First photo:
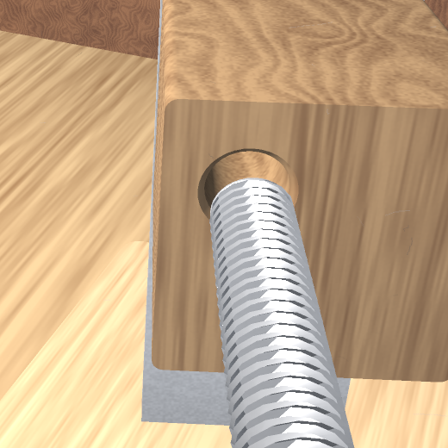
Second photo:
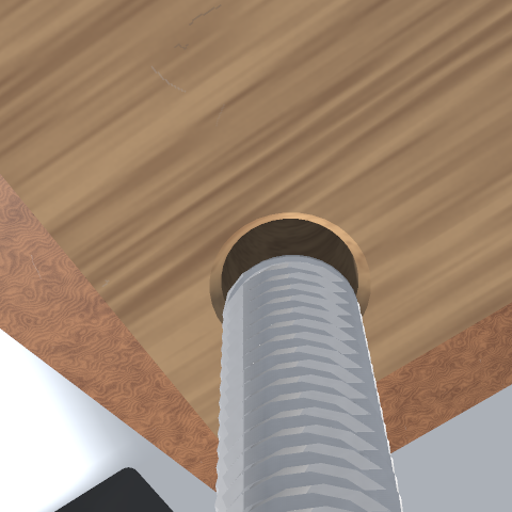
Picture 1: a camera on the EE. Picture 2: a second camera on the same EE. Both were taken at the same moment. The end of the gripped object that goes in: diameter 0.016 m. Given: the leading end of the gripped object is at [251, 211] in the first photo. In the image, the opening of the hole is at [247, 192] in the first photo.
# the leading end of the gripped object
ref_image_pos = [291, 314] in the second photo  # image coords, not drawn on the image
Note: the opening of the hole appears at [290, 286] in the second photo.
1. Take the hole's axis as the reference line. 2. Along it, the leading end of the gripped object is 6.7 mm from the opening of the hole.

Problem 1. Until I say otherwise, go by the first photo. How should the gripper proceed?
It's lined up and straight, so push it straight in.
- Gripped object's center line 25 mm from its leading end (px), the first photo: [266, 298]
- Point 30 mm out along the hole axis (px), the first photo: [264, 290]
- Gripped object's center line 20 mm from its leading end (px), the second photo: [300, 414]
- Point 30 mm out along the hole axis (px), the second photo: [299, 437]
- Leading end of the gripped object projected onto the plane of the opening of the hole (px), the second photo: [290, 286]
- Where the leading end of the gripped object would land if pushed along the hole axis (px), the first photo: [247, 192]
